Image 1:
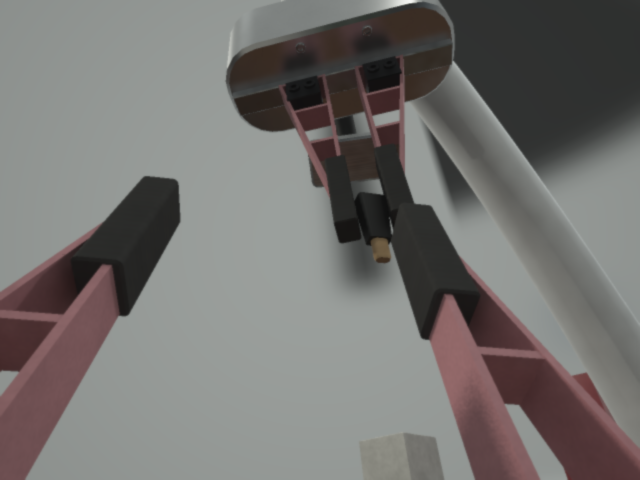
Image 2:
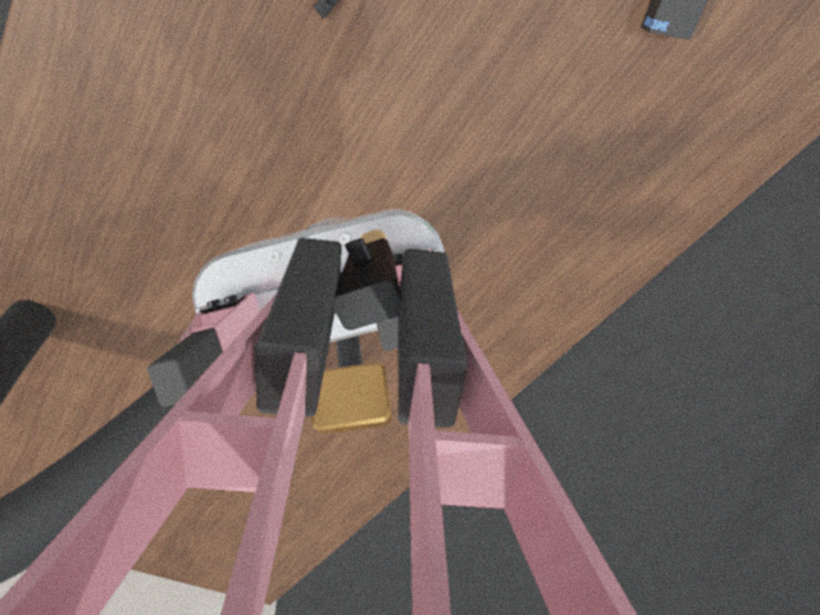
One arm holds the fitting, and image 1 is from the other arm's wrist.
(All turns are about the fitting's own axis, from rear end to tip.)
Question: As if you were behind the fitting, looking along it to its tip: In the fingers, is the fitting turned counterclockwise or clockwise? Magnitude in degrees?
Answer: counterclockwise, 27 deg
